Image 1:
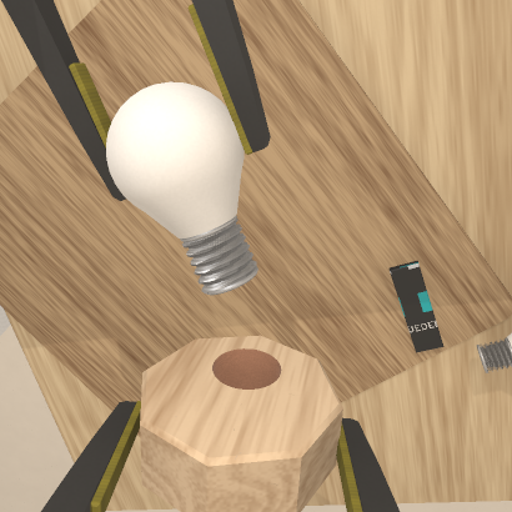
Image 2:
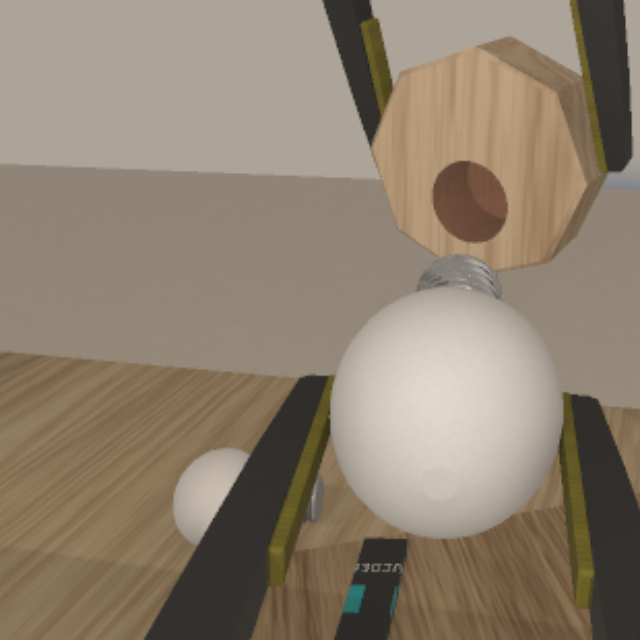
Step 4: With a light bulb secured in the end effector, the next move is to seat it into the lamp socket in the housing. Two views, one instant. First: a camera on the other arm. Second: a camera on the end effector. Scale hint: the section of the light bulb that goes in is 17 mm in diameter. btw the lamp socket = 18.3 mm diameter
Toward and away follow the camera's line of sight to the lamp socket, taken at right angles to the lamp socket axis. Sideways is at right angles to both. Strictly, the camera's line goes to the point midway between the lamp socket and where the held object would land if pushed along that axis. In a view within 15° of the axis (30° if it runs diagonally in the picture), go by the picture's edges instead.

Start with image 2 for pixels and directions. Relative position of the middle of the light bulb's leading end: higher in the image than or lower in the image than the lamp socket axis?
Lower
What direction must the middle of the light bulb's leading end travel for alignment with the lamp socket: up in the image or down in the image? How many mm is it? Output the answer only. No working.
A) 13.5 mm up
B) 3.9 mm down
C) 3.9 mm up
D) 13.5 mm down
A
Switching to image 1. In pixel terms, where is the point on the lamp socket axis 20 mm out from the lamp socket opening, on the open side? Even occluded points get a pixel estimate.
[250, 300]
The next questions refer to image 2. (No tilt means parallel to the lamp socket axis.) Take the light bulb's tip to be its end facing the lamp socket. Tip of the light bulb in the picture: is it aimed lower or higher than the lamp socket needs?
higher
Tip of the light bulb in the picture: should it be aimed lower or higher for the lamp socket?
lower
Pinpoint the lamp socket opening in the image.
[469, 202]
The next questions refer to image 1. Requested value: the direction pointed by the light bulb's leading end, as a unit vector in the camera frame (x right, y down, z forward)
[0.36, 0.91, 0.21]
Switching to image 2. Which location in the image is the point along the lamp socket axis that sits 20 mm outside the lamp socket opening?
[422, 232]
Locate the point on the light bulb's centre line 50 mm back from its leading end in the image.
[442, 458]
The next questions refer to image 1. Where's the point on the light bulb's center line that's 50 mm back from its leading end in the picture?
[157, 107]
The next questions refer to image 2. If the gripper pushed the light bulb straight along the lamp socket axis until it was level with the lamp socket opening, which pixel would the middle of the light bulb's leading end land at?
[500, 258]
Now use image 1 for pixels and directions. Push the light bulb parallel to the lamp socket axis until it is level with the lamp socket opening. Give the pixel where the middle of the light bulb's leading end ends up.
[229, 341]
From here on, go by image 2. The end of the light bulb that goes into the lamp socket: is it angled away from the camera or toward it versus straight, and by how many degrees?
Away from the camera, 18°
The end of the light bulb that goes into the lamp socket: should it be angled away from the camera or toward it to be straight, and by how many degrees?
Toward the camera, 18°
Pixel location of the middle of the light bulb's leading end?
[459, 292]
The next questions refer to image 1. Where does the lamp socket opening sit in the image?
[246, 367]
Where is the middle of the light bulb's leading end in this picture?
[231, 281]
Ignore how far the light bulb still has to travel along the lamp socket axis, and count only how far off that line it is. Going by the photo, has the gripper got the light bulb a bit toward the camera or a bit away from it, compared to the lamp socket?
A bit away from the camera, 12.6 mm.
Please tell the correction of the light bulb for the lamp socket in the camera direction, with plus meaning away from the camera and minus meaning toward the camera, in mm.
-12.6 mm
